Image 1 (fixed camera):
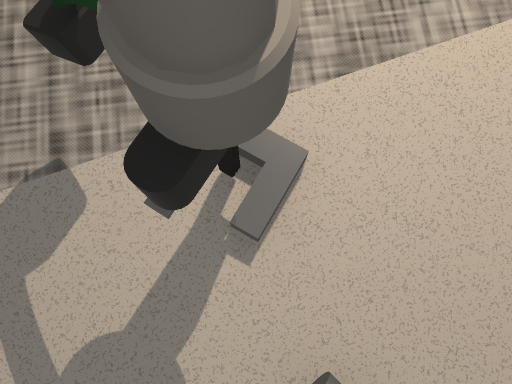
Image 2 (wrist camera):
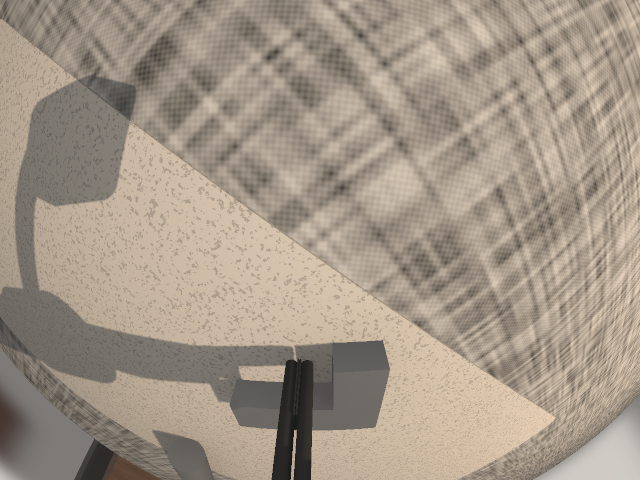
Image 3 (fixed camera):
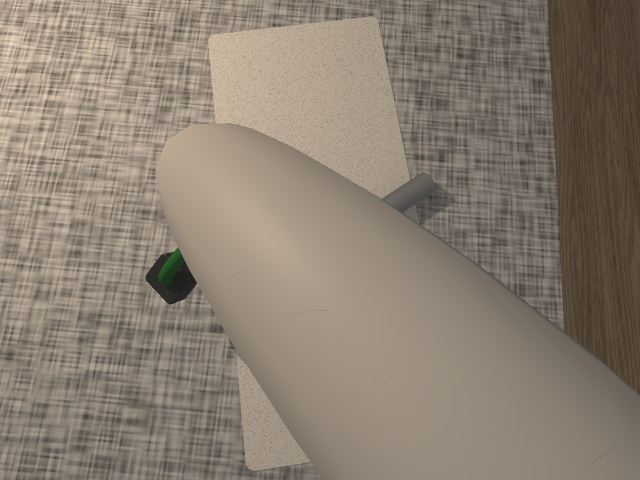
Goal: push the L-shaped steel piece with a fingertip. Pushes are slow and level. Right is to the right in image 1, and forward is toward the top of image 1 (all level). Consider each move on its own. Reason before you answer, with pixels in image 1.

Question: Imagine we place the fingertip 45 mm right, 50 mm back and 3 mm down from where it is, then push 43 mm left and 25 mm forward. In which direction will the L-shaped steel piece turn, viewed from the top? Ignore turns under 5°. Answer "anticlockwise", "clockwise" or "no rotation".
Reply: Center of mass: (265, 175)
Path: (295, 238) to (232, 203)
Looking along the push, its line passes 28 mm left of the center of mass.
Pushing on the left turns it clockwise.
Answer: clockwise

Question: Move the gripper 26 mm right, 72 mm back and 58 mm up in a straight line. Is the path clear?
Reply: Path of the gripper's tip: (229, 167) to (270, 263)
Height above the table: 8 mm to 67 mm
Nothing is in the way.
Answer: Yes

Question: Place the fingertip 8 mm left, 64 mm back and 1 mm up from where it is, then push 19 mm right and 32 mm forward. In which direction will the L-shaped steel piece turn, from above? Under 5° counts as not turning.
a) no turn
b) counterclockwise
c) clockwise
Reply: Center of mass: (265, 175)
Path: (216, 258) to (244, 210)
The line of the push goes through the center of mass.
That leaves almost no lever to turn it.
Answer: a

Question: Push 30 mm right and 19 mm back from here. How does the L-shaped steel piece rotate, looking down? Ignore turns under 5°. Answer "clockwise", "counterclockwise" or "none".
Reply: Center of mass: (265, 175)
Path: (229, 167) to (272, 193)
Looking along the push, its line passes 8 mm right of the center of mass.
Pushing on the right turns it counterclockwise.
Answer: counterclockwise

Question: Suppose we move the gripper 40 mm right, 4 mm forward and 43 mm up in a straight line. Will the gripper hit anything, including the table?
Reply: Path of the gripper's tip: (229, 167) to (290, 139)
Height above the table: 8 mm to 51 mm
Nothing is in the way.
Answer: No

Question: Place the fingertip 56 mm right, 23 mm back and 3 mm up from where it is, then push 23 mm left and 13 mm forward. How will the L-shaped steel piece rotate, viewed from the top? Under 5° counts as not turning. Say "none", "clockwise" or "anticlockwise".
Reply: Center of mass: (265, 175)
Path: (311, 198) to (277, 180)
Looking along the push, its line passes 1 mm right of the center of mass.
That leaves almost no lever to turn it.
Answer: none
